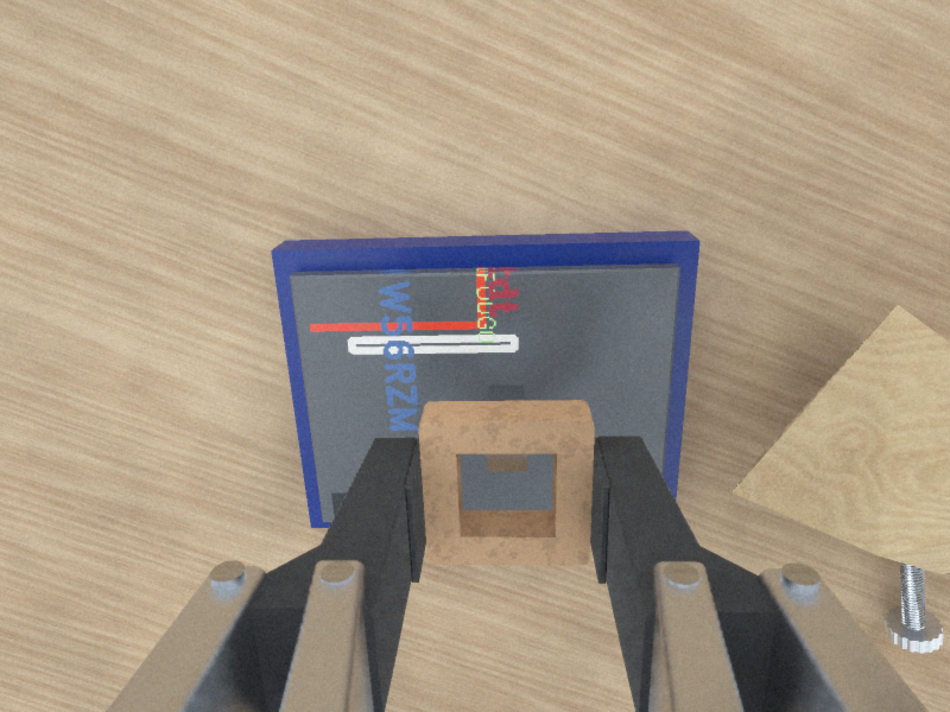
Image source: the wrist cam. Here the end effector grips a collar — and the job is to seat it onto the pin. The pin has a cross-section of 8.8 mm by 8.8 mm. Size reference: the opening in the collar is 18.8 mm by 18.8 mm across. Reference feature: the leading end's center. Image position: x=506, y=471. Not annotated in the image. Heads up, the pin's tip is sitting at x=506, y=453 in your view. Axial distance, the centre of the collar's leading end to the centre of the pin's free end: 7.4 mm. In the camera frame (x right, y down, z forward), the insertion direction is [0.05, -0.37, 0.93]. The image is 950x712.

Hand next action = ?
It's lined up and straight, so guide it straight on.
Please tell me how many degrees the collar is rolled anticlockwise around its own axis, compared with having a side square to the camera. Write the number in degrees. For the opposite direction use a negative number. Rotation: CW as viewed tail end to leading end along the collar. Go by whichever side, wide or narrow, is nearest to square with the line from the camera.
1
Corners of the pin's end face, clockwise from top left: x=485, y=435, x=527, y=435, x=527, y=471, x=486, y=471
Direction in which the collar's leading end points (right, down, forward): [0.05, -0.37, 0.93]
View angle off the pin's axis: 30°
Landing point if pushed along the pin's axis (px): x=506, y=453
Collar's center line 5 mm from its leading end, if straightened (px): x=507, y=485
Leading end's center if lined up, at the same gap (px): x=506, y=472
